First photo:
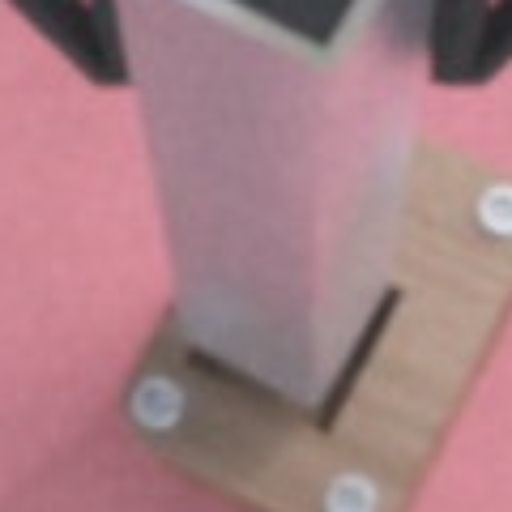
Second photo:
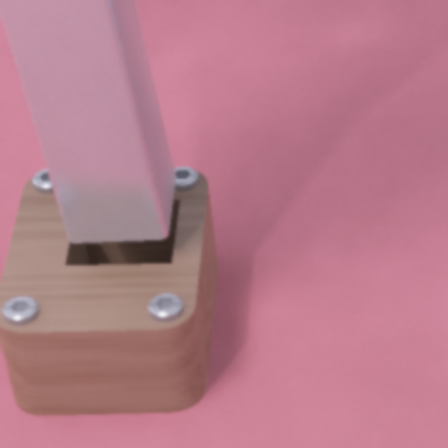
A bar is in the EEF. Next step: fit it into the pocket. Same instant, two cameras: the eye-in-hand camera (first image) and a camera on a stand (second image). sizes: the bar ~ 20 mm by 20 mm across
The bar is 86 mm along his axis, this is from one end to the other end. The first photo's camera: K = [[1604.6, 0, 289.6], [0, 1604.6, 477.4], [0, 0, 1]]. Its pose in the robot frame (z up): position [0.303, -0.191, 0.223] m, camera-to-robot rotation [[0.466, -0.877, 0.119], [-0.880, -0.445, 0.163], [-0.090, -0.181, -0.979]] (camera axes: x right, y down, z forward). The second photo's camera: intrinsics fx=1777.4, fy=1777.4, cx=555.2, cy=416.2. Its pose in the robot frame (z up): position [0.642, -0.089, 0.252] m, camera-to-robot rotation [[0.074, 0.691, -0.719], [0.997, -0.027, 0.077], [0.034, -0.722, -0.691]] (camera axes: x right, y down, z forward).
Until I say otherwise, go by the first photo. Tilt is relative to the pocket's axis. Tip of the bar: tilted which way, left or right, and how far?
5.9° to the left
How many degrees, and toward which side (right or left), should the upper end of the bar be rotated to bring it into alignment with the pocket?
5.9° to the left
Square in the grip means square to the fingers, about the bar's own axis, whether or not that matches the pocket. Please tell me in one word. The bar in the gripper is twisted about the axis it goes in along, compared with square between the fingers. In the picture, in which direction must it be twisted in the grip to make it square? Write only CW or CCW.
CCW
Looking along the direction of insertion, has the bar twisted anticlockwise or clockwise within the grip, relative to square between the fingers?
clockwise
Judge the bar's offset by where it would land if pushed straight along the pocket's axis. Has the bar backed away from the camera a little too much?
Yes
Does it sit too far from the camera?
Yes.
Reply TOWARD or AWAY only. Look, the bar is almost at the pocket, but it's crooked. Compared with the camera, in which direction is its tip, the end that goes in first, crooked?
TOWARD
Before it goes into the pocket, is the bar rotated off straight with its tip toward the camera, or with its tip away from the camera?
It's rotated with its tip toward the camera.
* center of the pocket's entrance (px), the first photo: (293, 327)
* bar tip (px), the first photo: (285, 306)
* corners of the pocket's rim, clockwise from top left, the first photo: (260, 222), (405, 291), (328, 436), (183, 363)
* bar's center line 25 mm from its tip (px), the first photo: (284, 229)
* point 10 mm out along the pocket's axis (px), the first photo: (286, 305)
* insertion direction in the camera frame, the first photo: [0.09, 0.18, 0.98]
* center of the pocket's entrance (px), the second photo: (123, 232)
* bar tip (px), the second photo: (123, 207)
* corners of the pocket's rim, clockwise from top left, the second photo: (77, 201), (180, 199), (172, 263), (64, 265)
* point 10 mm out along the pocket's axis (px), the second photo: (117, 193)
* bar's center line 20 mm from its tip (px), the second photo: (103, 131)
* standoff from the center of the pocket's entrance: 6.8 mm
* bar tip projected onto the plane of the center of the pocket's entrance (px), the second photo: (127, 233)
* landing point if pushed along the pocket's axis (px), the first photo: (290, 321)
